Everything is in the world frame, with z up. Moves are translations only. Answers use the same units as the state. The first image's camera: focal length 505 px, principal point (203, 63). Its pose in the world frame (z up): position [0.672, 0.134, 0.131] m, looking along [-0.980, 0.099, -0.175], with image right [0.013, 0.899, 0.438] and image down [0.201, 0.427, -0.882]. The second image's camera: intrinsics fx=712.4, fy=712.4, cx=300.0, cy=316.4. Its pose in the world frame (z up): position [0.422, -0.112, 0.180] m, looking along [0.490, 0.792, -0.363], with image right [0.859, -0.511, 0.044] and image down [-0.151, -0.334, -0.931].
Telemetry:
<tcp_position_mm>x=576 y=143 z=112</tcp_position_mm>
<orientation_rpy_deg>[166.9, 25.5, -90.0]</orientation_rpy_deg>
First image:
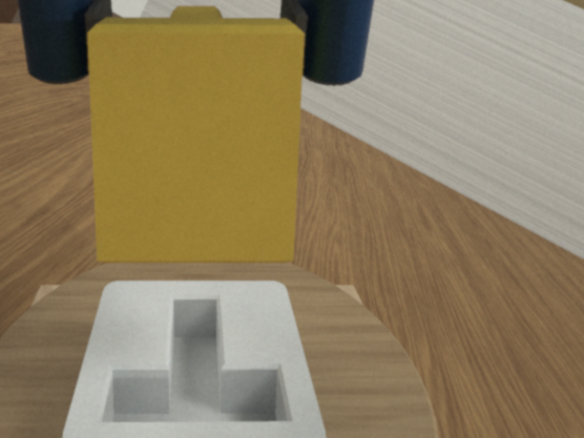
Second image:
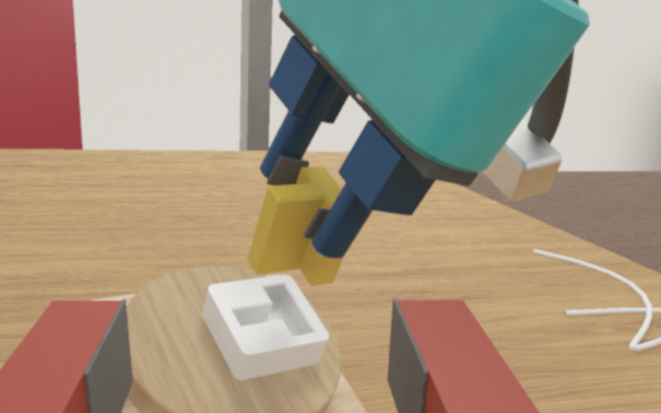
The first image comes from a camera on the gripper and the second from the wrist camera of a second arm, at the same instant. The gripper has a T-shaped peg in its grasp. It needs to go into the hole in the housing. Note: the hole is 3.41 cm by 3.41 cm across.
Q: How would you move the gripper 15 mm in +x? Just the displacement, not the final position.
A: x=15 y=0 z=0
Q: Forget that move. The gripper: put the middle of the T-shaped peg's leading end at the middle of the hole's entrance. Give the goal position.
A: x=576 y=156 z=84
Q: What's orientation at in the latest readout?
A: [166.9, 25.5, -90.0]
